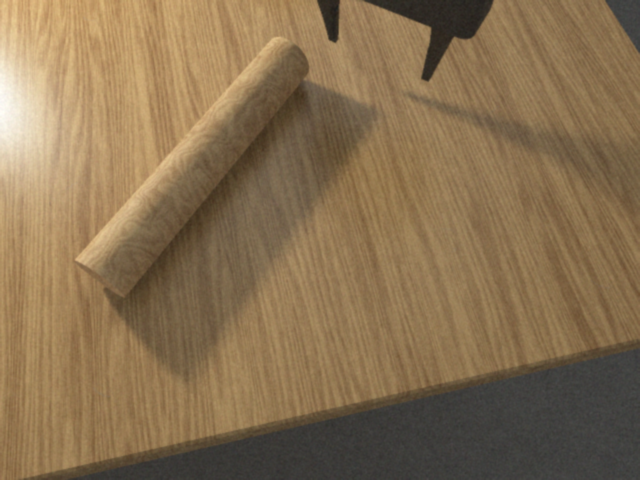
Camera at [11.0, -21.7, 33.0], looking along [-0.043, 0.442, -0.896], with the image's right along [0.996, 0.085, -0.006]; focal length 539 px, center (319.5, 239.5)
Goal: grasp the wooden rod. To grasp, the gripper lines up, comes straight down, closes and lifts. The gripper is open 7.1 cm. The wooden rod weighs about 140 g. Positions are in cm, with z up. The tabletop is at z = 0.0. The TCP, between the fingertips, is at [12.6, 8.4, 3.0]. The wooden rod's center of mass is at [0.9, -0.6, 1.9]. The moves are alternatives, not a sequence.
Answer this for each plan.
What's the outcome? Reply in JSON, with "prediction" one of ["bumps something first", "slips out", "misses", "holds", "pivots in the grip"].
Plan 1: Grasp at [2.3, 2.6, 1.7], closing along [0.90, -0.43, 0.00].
{"prediction": "holds"}
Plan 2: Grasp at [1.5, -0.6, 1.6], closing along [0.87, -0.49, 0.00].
{"prediction": "holds"}
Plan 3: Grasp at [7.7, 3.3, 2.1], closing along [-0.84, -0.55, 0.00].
{"prediction": "misses"}
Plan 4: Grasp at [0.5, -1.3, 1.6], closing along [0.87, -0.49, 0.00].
{"prediction": "holds"}
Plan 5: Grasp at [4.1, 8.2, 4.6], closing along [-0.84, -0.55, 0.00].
{"prediction": "misses"}
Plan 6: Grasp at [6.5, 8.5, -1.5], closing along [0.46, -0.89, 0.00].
{"prediction": "bumps something first"}
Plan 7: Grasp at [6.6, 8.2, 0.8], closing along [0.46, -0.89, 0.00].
{"prediction": "slips out"}
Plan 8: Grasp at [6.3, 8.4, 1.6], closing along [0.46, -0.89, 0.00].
{"prediction": "slips out"}
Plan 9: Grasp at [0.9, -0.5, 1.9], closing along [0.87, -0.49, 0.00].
{"prediction": "holds"}
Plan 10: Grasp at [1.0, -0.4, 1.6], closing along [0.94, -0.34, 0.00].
{"prediction": "holds"}
